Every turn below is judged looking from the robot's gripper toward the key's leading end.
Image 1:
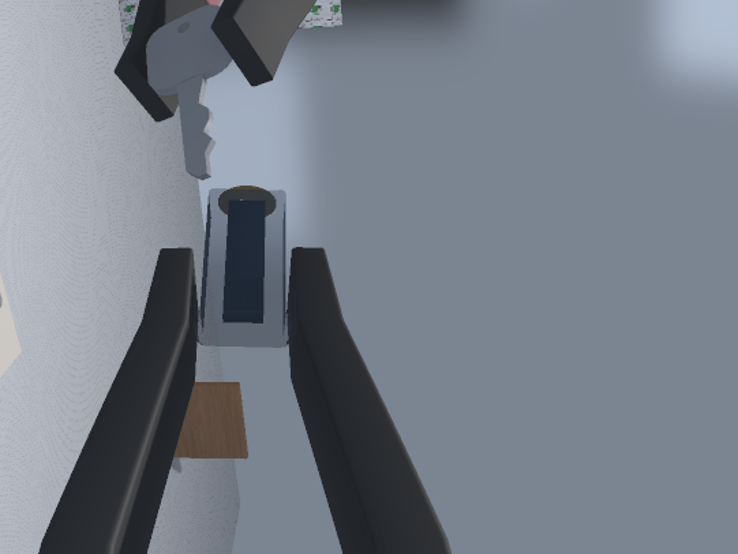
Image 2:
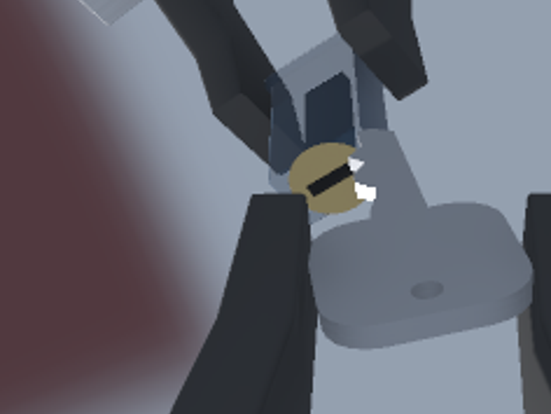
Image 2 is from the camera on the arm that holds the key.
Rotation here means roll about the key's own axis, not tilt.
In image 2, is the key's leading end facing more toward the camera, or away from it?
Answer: away
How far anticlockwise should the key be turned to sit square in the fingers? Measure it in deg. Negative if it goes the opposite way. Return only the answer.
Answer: -7
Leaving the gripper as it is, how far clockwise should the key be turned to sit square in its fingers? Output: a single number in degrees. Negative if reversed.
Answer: 7
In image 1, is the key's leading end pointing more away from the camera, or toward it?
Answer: toward
